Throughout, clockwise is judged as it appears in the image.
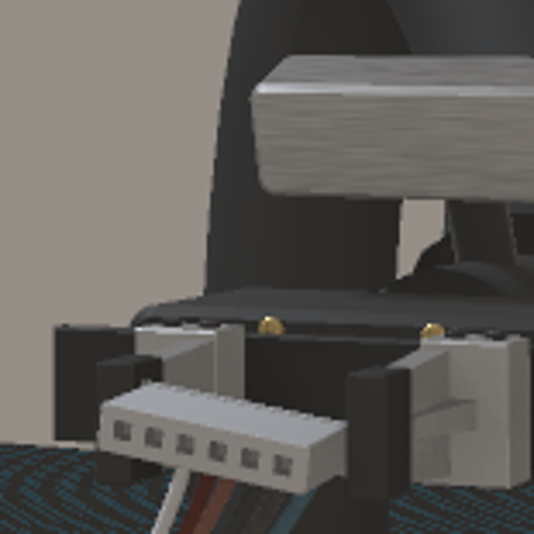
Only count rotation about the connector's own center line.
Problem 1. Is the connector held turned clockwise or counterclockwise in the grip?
Clockwise
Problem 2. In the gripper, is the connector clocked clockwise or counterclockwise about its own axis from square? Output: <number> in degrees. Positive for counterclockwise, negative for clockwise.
-8
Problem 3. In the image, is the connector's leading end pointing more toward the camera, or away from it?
Toward
